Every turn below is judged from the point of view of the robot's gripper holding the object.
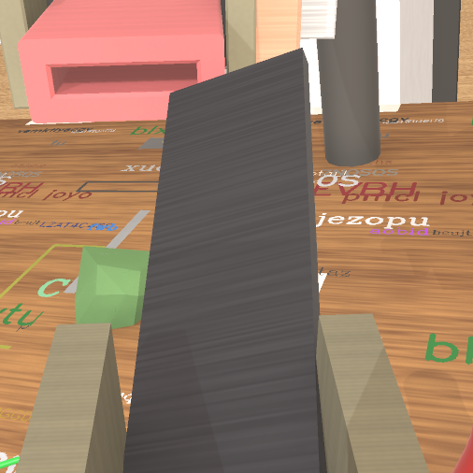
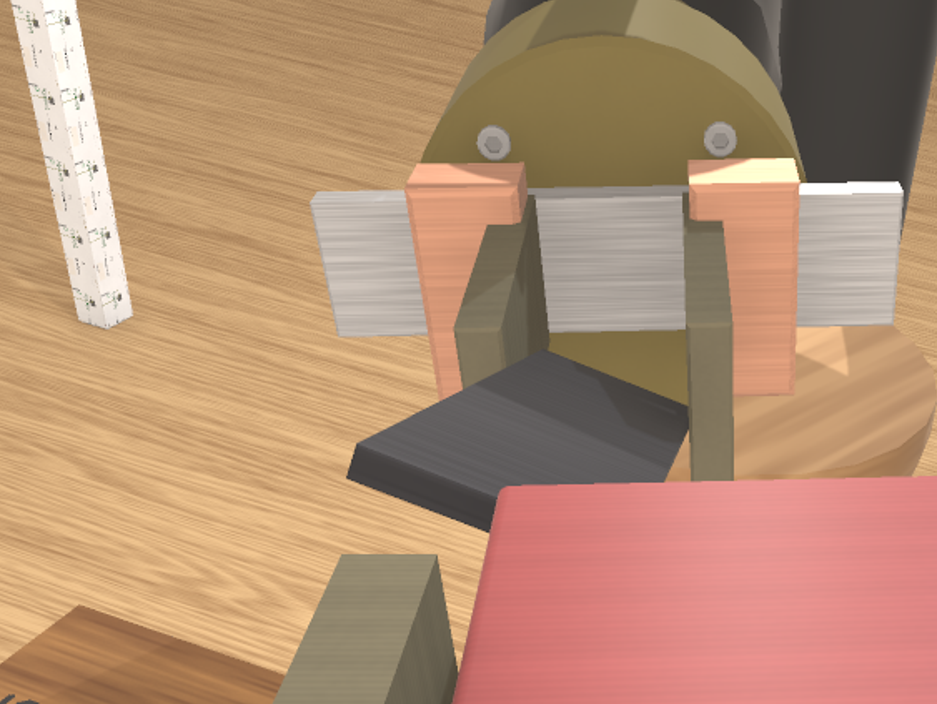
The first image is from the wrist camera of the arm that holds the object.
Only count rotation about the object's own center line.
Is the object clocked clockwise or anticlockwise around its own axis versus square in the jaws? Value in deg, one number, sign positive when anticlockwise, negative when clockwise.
22
